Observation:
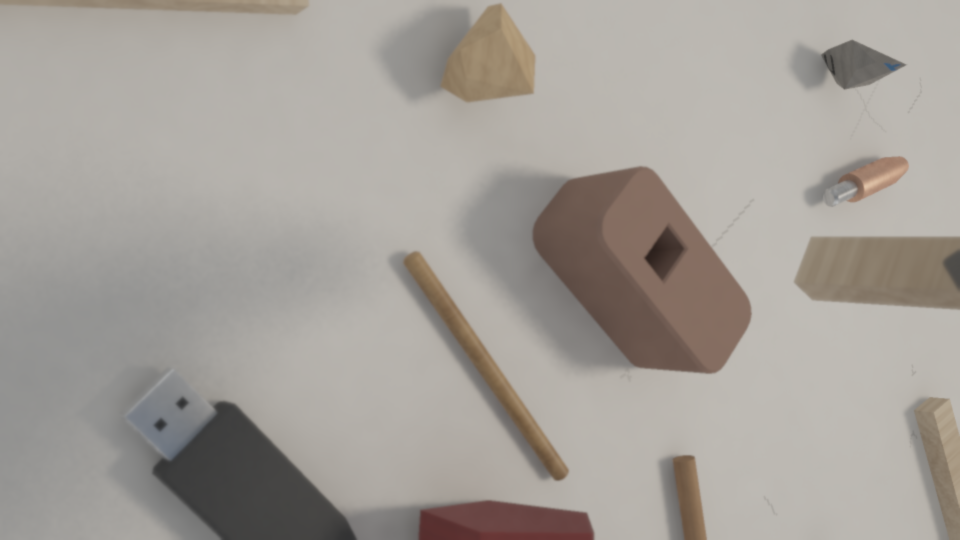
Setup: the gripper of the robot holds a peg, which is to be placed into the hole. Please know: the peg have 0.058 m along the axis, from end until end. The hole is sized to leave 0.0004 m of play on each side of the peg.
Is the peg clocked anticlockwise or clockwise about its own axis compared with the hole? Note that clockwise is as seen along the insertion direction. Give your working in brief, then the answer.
Across its tip, its midline runs from (802,291) to (820,245)
Matched to the hole, that would run from (799,287) to (823,249)
So it's rolled about 14° anticlockwise
Final answer: anticlockwise
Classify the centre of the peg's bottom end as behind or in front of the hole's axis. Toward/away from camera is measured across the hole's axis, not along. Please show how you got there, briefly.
Tip at (811,268), hole at (666,253)
Gap along the axis ≈ 43.1 mm
Pushed straight in, it lands at (647,274)
Its miss has a component of 19.3 px toward the viewer
Scale that way ≈ 3.31 px/mm
Offset = 19.3 / 3.31 = 5.8 mm
Final answer: in front
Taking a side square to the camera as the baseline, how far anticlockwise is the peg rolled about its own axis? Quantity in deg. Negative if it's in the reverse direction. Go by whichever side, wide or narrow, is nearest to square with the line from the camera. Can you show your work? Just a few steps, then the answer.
Across its tip, its midline runs from (802,291) to (820,245)
Square to the camera, that would run from (810,294) to (812,242)
So it's rolled about 29° clockwise
Final answer: -29
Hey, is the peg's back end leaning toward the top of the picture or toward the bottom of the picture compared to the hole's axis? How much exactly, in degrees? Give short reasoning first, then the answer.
Tip at (811,268)
20 mm back along its center line: (917,271)
If it were straight, that would be at (913,264)
The difference has a component of 7.6 px toward the bottom of the picture
At about 6.05 px/mm, that's 7.6 / 6.05 = 1.3 mm
Its back end leans asin(1.3 / 20) = 4° that way, so its tip points toward the top of the picture
Final answer: 4° down
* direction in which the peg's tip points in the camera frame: [-0.59, -0.04, 0.81]
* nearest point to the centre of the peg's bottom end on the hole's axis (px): (830,242)
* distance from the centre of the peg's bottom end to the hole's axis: 7.4 mm
